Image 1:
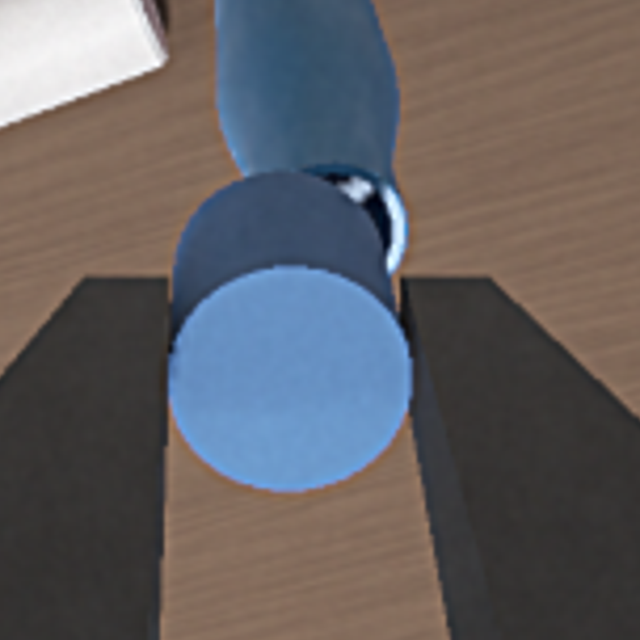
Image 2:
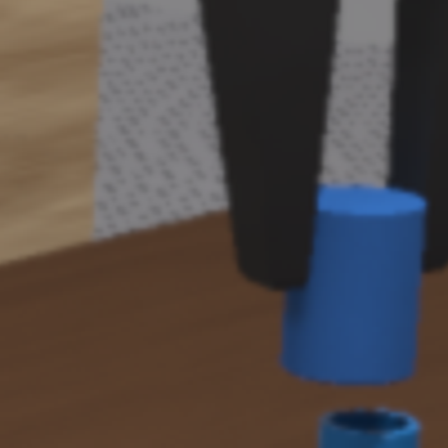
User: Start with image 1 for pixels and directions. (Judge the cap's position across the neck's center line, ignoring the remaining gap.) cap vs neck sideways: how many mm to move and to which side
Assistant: 4 mm, right
